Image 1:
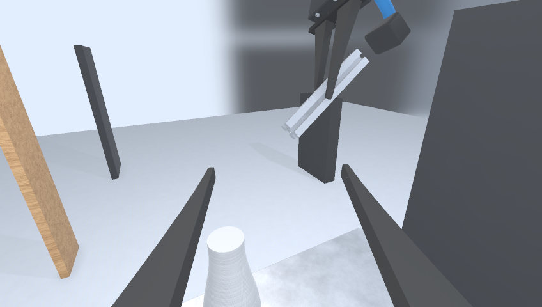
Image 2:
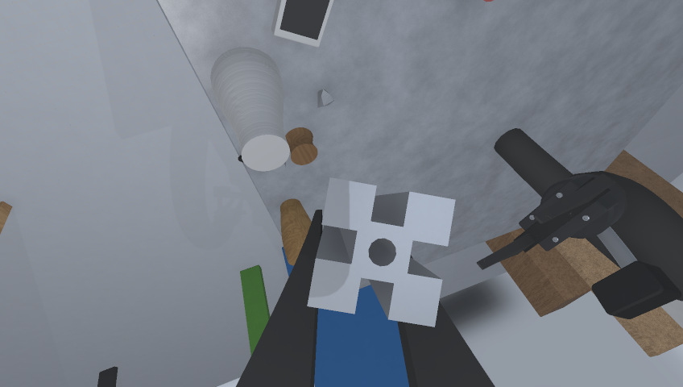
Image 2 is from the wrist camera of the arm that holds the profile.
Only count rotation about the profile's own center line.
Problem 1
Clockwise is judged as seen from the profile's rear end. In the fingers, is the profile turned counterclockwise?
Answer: no
